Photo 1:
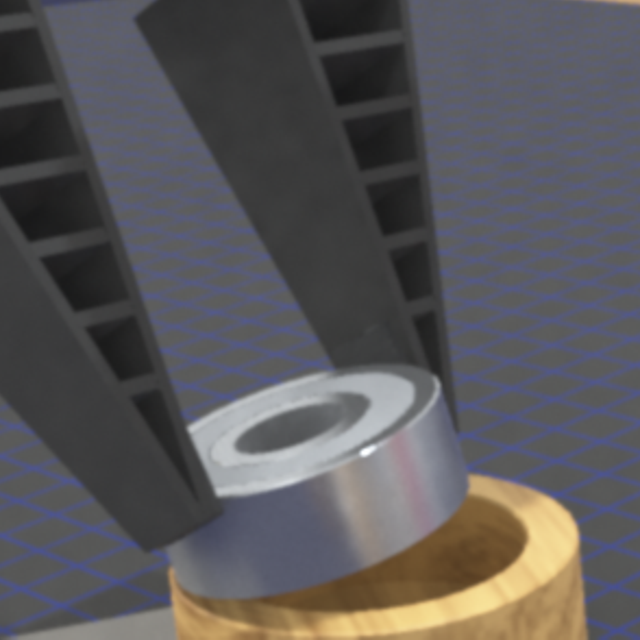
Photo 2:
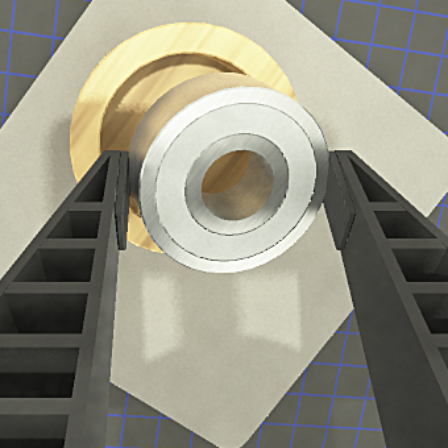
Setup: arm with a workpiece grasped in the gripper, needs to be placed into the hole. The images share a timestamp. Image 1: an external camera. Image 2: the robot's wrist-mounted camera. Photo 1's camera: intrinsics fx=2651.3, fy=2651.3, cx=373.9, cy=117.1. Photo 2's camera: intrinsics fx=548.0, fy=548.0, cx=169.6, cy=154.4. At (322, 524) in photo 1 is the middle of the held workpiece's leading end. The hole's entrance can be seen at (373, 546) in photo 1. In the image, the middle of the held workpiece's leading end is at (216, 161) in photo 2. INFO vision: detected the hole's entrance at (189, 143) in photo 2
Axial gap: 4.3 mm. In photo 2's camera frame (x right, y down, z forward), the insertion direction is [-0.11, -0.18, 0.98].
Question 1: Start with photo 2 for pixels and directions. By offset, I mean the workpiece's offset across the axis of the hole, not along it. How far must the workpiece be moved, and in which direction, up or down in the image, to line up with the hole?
3 mm up
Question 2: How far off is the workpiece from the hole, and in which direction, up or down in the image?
3 mm down
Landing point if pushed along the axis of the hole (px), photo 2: (212, 158)
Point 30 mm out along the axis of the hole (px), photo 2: (216, 173)
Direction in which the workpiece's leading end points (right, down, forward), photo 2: [-0.23, -0.34, 0.91]
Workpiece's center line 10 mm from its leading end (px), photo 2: (232, 179)
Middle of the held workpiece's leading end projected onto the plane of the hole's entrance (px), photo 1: (325, 556)
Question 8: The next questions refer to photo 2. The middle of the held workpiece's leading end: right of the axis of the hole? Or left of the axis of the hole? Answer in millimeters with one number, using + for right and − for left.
5
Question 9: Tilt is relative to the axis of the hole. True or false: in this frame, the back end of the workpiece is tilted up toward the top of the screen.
False
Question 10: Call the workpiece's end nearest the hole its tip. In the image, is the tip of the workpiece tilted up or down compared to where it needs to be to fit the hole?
up
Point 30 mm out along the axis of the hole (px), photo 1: (349, 319)
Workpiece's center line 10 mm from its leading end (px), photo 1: (297, 451)
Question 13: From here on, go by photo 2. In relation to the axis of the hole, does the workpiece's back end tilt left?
No
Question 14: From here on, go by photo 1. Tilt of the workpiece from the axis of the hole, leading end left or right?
Right
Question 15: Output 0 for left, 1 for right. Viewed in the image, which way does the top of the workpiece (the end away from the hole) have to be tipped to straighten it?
1
